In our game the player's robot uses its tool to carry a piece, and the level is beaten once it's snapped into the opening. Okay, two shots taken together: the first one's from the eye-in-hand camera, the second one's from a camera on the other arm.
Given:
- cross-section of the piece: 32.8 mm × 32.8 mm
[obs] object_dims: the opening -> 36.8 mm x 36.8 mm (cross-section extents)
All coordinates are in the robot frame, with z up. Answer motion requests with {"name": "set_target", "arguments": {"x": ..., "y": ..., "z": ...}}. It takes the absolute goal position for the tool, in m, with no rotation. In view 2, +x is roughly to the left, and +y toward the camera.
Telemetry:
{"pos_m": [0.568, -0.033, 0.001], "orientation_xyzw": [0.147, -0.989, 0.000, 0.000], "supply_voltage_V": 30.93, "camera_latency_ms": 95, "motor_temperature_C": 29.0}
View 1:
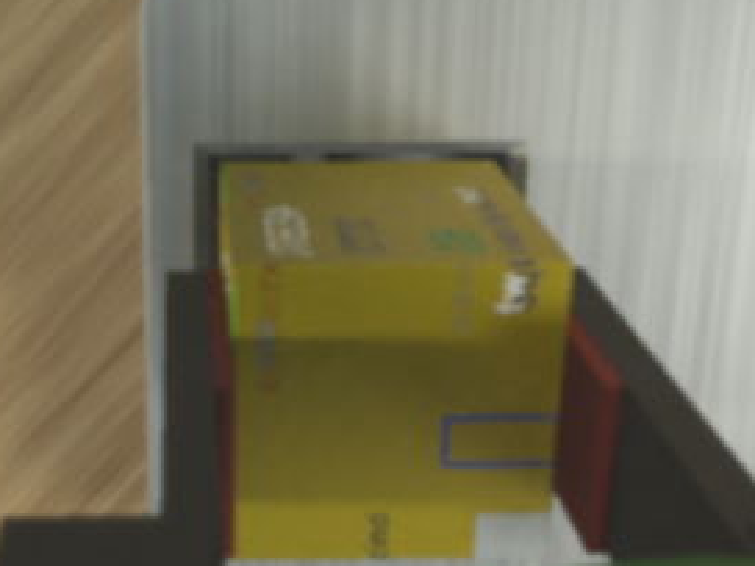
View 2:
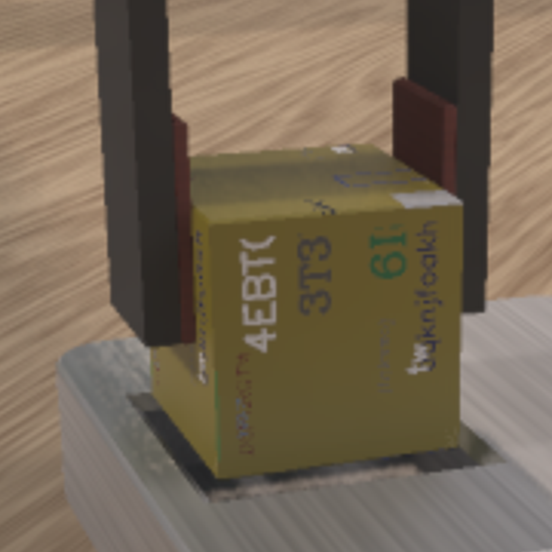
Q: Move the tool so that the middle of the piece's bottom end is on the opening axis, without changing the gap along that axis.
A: {"name": "set_target", "arguments": {"x": 0.567, "y": -0.032, "z": 0.001}}
